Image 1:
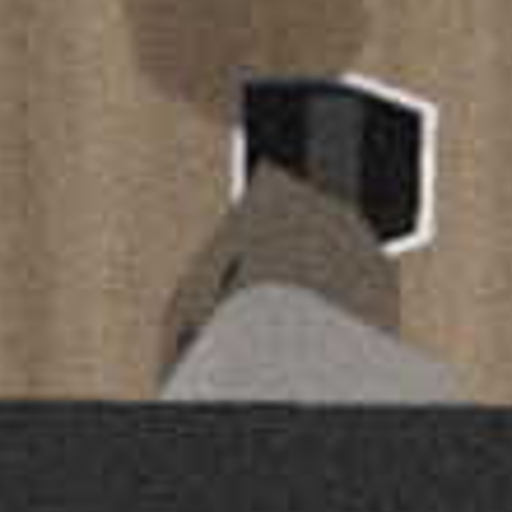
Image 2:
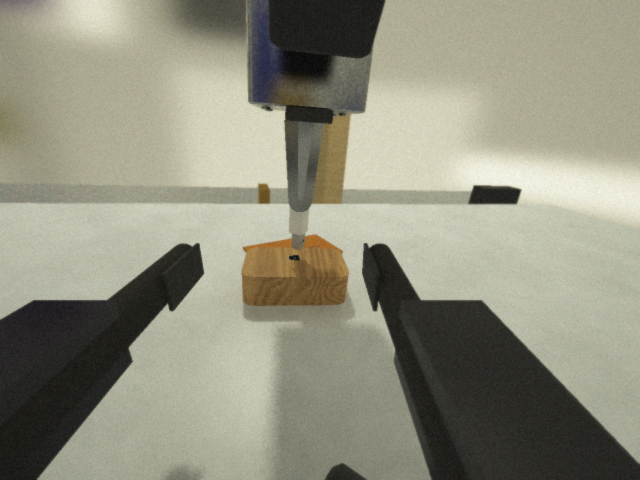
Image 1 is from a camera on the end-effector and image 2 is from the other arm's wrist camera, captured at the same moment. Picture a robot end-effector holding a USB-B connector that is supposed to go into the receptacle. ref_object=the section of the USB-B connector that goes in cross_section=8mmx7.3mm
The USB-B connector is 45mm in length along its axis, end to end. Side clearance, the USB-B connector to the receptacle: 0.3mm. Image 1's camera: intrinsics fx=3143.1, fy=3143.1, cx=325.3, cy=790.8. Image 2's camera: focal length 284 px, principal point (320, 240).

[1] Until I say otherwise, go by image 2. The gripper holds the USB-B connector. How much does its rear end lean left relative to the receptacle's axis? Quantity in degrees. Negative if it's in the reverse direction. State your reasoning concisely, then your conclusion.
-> Tip at (297, 247)
20 mm back along its center line: (298, 221)
If it were straight, that would be at (298, 221)
The difference has a component of 0.2 px right
At about 1.43 px/mm, that's 0.2 / 1.43 = 0.1 mm
Its rear end leans asin(0.1 / 20) = 0° that way
Answer: 0
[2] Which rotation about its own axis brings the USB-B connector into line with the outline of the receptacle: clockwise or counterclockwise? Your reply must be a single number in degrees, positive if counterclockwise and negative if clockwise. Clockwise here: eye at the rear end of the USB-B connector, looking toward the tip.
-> 31
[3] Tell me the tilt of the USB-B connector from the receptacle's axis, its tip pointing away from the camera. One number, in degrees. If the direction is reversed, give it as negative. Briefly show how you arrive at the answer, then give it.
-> If it were straight, the USB-B connector would be seen about 66° from end-on
It's seen about 67° from end-on
Its rear end leans 67 - 66 = 1° farther from the camera, so its tip points closer to the camera
Answer: -1
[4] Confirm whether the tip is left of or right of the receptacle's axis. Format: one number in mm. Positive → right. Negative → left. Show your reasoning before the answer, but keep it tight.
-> Tip at (297, 247), receptacle at (294, 257)
Gap along the axis ≈ 8.3 mm
Pushed straight in, it lands at (297, 257)
Its miss has a component of 2.6 px right
Scale that way ≈ 1.36 px/mm
Offset = 2.6 / 1.36 = 1.9 mm
Answer: 1.9
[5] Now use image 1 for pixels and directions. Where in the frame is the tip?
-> (288, 272)
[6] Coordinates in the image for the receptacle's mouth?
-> (333, 172)
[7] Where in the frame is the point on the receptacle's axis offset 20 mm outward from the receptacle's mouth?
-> (335, 424)
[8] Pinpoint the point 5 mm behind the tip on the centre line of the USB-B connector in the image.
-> (286, 338)
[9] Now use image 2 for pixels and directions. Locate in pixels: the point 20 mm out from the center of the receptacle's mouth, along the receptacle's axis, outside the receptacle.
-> (295, 232)
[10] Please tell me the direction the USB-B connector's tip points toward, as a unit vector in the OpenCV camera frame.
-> [-0.08, 0.93, 0.36]
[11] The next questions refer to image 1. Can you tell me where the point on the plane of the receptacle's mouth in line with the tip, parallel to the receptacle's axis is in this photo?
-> (289, 174)
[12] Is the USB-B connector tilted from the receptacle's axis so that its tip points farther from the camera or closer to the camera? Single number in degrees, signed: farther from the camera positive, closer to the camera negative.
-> -2
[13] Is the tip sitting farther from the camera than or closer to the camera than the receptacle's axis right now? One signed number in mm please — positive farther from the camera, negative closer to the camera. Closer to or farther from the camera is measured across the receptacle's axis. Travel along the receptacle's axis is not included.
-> 0.1
